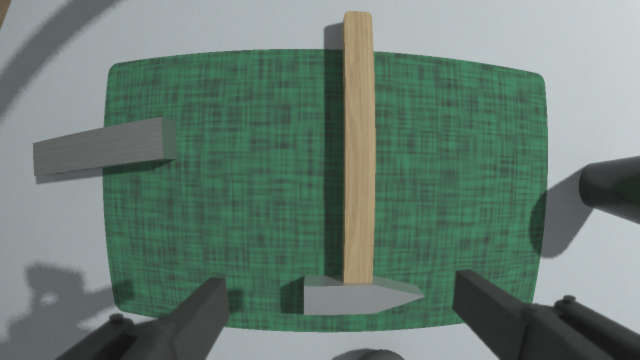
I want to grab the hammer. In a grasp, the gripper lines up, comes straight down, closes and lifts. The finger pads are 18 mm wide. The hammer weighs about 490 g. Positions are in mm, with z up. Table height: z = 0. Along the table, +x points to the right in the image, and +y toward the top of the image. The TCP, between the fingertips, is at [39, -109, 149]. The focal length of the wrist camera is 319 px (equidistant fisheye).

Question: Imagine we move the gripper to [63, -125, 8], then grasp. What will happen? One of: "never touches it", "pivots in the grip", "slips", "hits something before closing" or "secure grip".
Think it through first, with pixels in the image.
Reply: Open fingertips: [301, 249] and [412, 245]
Their height above the table: 8 mm
Way in: clear.
The fingers overlap it by 11 mm from their tips.
Width at the pads: 23 mm
Once gripped, the pads press on it head-on.
Weight: about 490 g
Center of mass: [353, 276], 25 mm horizontally from the middle of where it's gripped
The pads can hold that.
Answer: secure grip

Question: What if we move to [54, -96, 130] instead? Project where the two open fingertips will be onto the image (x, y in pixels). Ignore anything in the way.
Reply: [267, 255] and [468, 247]

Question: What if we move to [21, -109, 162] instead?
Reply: [176, 307] and [425, 307]
